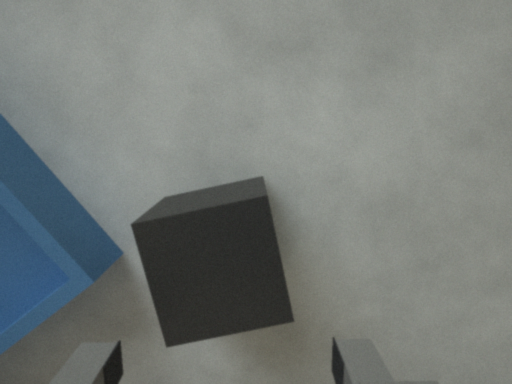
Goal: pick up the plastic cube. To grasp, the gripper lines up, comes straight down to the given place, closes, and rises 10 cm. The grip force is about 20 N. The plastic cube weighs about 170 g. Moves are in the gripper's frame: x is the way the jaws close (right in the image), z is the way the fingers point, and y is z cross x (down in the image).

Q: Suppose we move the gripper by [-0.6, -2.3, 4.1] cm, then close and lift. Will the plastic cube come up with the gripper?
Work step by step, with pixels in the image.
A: Open fingertips: [136, 258] and [300, 257]
Their height above the table: 3.8 cm
Way in: clear.
The fingers overlap it by 2.0 cm from their tips.
Width at the pads: 6.1 cm
Once gripped, the pads press on it about 10° from head-on.
Weight: about 170 g
Center of mass: [220, 250], 0.0 cm horizontally from the middle of where it's gripped
The pads can hold that.
Answer: Yes

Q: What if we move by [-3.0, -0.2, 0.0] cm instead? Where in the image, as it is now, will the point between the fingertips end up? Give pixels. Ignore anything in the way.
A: [146, 351]
